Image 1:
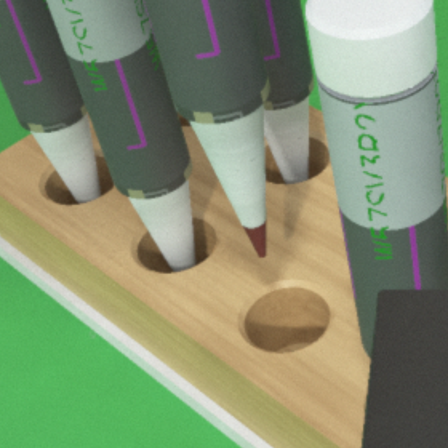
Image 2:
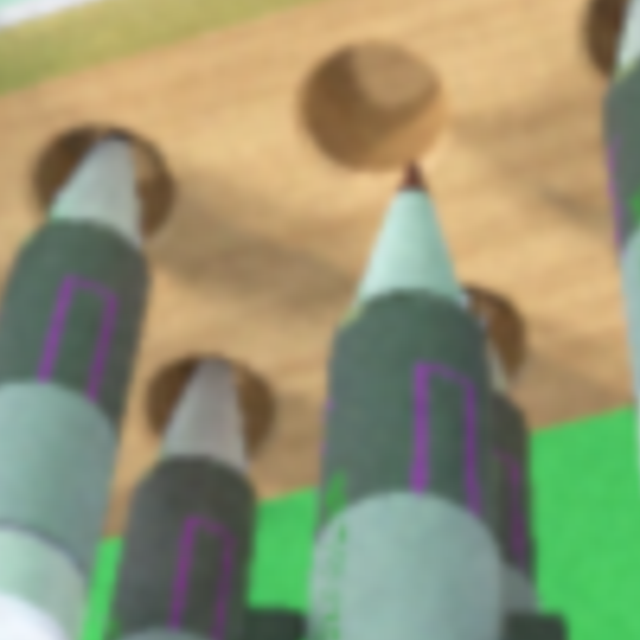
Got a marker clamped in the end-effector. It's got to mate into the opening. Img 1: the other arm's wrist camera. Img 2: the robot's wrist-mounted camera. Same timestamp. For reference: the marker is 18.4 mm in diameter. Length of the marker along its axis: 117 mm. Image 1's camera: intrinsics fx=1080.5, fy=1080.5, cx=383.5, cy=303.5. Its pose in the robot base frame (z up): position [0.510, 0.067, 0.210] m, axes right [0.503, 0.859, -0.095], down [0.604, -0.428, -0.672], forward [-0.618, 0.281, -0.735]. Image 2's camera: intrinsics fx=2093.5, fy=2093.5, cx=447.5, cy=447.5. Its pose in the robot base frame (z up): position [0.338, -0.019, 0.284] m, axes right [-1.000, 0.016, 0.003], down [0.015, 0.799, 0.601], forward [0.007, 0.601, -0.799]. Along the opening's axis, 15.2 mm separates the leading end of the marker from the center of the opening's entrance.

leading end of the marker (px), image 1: (262,254)
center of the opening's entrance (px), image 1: (286,315)
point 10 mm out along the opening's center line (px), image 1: (278,285)
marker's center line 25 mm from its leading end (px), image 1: (240,167)
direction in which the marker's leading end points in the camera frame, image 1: [0.09, 0.67, 0.73]
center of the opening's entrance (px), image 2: (374,115)
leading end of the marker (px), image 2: (413,167)
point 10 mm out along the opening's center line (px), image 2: (372,151)
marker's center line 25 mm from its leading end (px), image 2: (411,270)
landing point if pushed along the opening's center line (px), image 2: (414,111)
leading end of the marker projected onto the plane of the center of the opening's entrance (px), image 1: (274,301)
